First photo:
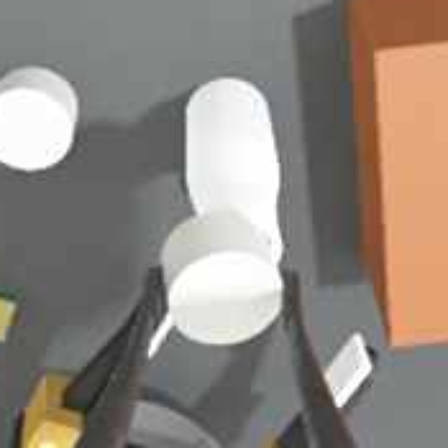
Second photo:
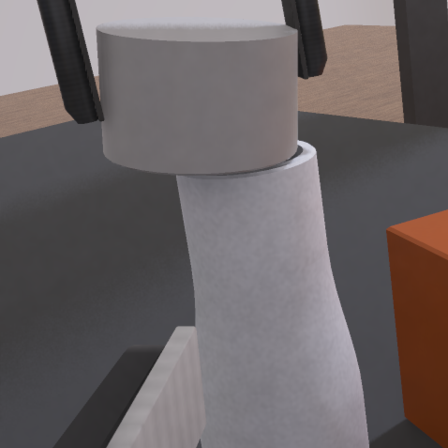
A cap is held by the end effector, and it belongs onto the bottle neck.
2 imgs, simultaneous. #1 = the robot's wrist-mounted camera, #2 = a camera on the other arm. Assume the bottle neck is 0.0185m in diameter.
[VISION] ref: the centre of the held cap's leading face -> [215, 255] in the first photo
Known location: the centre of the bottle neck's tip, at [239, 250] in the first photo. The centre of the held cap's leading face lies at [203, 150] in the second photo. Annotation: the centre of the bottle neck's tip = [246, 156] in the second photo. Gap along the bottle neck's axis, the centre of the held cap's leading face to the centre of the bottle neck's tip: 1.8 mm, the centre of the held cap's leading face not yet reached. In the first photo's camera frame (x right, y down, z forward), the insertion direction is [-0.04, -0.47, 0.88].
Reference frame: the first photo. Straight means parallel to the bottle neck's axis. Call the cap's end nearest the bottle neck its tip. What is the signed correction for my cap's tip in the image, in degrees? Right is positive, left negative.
6°
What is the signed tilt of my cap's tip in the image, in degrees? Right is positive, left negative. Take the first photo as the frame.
-6°
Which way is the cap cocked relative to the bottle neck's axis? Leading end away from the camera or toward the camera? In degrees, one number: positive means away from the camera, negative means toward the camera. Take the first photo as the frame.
-3
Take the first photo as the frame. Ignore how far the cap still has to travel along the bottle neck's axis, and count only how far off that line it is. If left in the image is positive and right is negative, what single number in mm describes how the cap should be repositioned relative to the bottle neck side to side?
-5.4 mm
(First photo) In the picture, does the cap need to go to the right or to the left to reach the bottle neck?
It needs to go to the right.
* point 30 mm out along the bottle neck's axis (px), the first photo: [247, 335]
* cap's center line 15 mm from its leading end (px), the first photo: [225, 297]
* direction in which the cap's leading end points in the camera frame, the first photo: [-0.16, -0.51, 0.85]
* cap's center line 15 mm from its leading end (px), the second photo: [199, 34]
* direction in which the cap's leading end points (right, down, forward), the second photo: [-0.05, 0.96, 0.27]
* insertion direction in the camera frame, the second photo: [0.07, 0.96, 0.28]
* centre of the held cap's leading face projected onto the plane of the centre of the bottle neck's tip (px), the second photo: [205, 163]
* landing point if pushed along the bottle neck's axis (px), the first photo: [215, 250]
